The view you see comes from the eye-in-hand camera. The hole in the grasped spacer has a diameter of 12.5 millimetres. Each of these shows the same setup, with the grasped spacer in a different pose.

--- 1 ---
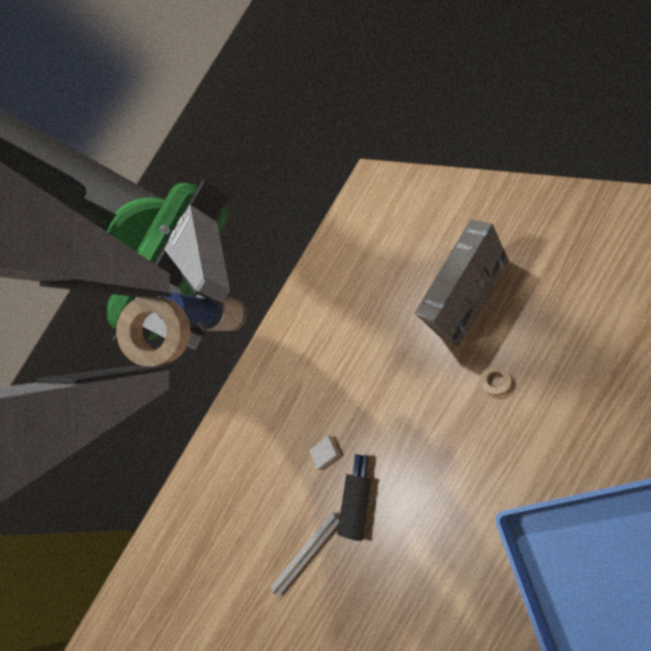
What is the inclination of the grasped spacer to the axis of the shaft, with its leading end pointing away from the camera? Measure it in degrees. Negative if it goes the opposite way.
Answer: -1.0

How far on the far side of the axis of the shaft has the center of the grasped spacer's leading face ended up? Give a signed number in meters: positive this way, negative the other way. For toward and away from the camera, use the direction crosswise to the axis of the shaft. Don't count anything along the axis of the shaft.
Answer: -0.0014

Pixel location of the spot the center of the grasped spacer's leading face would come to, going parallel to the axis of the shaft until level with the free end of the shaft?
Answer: [171, 330]

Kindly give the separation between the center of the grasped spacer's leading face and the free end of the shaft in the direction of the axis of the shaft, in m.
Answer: 0.0069 m

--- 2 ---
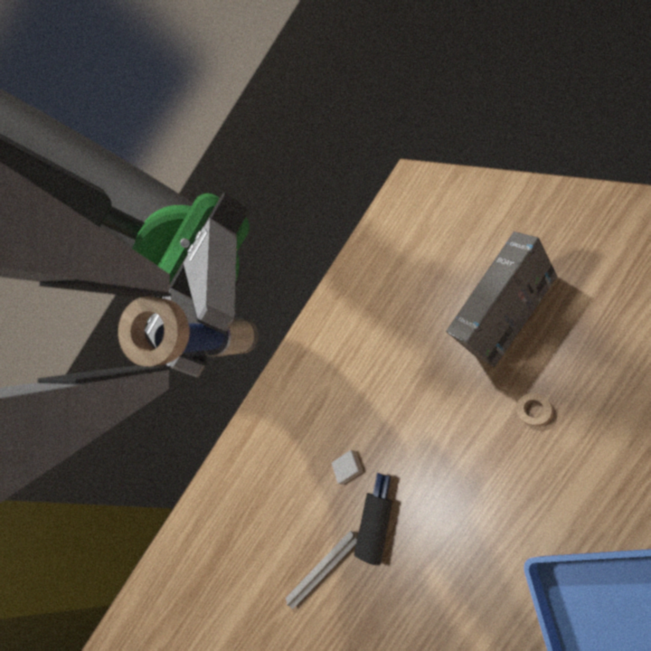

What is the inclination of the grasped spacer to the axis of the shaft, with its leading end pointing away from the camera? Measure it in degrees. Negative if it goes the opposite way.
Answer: -0.3

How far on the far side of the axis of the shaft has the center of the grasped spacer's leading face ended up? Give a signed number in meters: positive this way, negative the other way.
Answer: 0.0006

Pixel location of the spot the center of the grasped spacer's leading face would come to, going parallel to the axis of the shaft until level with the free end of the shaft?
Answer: [165, 331]

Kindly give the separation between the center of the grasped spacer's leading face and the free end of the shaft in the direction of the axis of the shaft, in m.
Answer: 0.0022 m

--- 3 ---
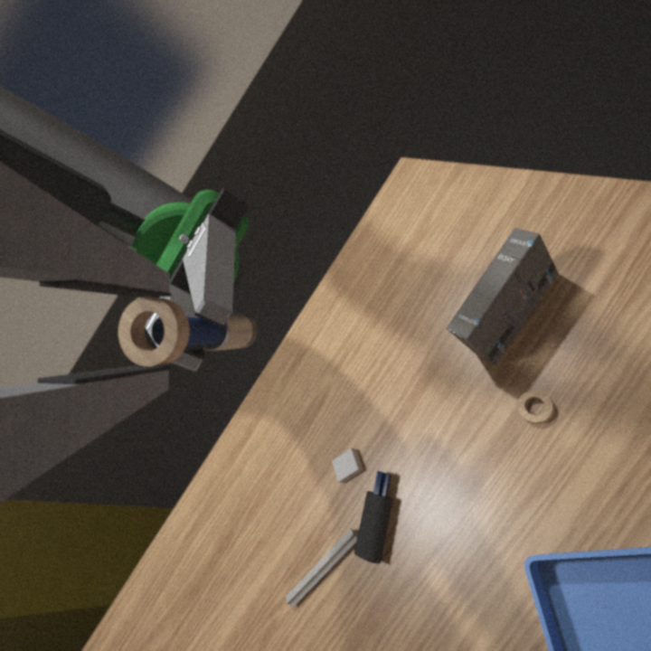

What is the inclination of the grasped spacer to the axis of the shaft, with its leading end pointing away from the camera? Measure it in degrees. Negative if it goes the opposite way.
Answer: 0.0

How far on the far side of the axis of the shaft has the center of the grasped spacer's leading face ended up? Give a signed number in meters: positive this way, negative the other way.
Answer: 0.0000

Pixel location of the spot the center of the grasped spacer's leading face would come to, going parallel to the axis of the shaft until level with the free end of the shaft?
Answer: [164, 331]

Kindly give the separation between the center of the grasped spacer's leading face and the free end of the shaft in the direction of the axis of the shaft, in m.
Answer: 0.0017 m

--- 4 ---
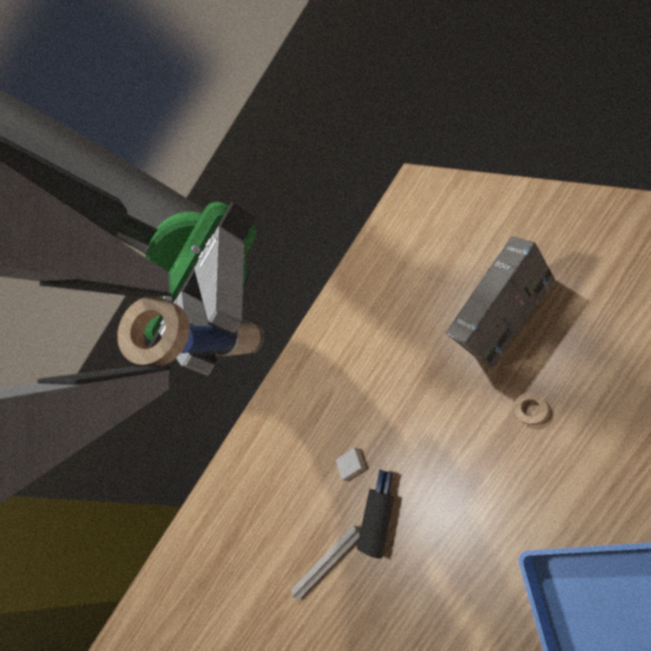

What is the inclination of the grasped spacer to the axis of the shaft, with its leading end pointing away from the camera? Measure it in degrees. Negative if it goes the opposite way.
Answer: 1.7

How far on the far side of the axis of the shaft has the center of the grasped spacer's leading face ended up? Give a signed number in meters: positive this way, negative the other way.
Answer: -0.0029

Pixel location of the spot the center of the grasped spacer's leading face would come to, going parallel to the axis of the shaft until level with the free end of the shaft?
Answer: [187, 332]

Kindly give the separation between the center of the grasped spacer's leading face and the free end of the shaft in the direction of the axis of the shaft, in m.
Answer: 0.0141 m

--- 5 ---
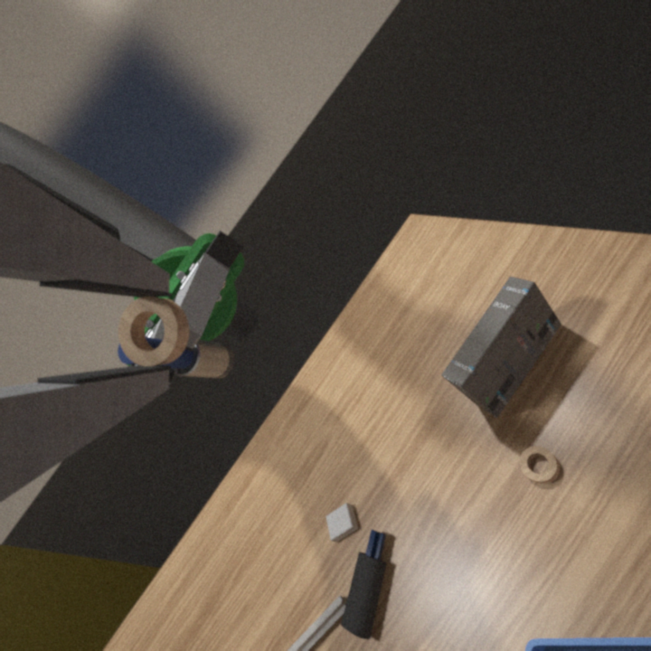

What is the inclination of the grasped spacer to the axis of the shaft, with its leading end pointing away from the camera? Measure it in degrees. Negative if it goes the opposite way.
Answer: 5.0

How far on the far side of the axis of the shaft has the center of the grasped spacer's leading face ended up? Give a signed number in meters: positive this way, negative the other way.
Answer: -0.0145

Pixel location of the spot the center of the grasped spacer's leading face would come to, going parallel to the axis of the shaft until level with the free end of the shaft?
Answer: [167, 332]

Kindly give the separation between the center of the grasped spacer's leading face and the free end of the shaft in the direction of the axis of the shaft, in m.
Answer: 0.0032 m

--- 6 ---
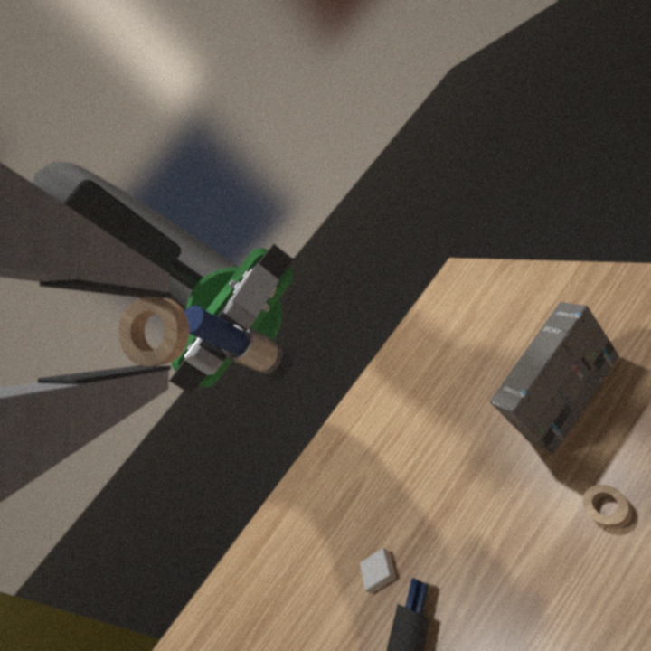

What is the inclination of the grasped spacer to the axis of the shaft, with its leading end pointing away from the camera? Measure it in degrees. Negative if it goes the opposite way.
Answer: 14.5

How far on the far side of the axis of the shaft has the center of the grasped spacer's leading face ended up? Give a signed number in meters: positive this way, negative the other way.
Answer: -0.0026

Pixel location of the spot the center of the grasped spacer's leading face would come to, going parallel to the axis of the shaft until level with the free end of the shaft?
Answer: [185, 341]

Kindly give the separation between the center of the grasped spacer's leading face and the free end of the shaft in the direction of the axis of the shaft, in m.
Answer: 0.0113 m

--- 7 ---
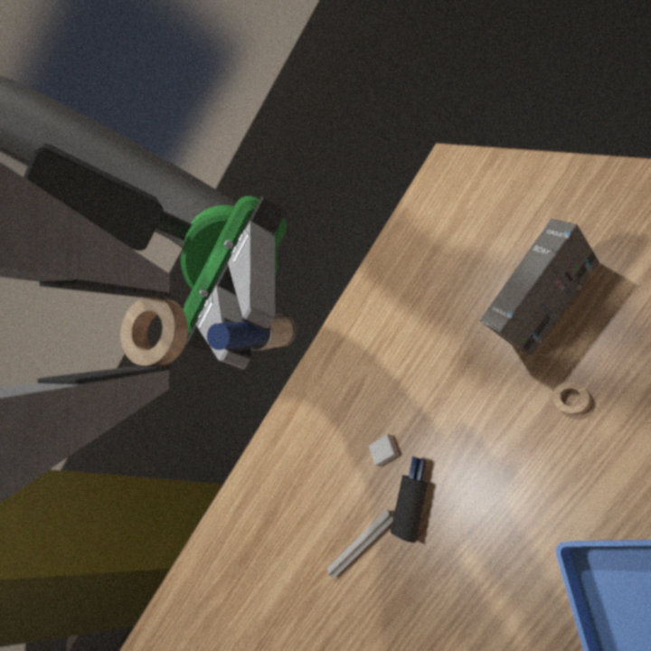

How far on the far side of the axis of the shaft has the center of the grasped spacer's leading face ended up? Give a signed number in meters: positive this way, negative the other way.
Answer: 0.0041

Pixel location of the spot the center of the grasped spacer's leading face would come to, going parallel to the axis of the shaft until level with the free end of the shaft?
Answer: [208, 329]

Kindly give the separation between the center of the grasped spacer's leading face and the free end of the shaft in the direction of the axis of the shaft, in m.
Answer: 0.0232 m

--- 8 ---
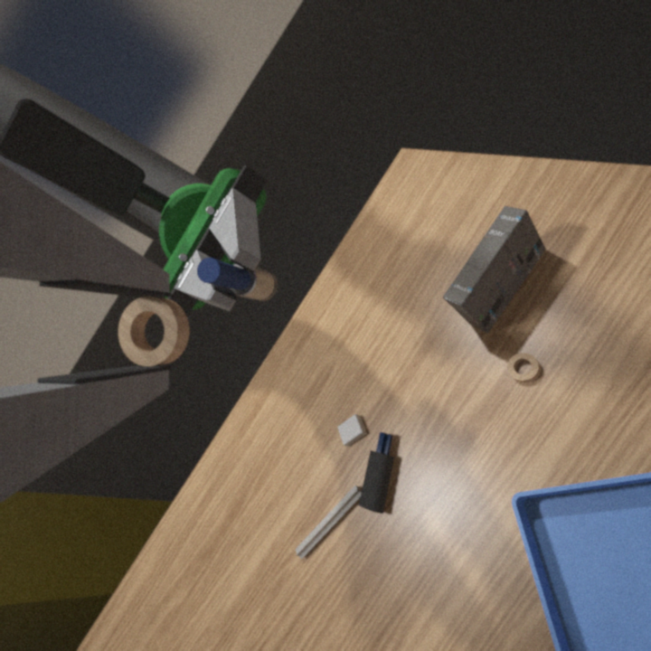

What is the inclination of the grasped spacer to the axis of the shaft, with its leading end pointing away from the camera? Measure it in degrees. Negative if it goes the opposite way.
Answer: 0.0

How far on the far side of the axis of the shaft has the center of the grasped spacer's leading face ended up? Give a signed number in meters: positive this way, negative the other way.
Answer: -0.0042

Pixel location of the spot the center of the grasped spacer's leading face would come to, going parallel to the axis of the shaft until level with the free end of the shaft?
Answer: [209, 330]

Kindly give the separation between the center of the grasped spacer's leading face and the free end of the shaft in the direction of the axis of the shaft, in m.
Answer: 0.0283 m
